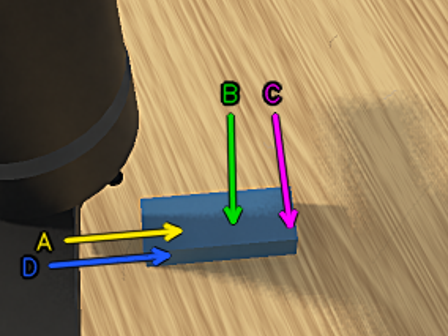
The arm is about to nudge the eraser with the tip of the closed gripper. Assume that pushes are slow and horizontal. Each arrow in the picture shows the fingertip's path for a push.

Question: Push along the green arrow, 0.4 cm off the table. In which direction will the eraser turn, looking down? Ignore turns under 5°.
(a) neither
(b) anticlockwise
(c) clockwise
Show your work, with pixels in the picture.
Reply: The push goes from (230, 115) to (233, 221).
In the picture, it goes mostly down.
The center of mass is at (218, 226).
The push's line passes right of the center of mass.
Pushing down, right of the center of mass, turns it clockwise.
Answer: c
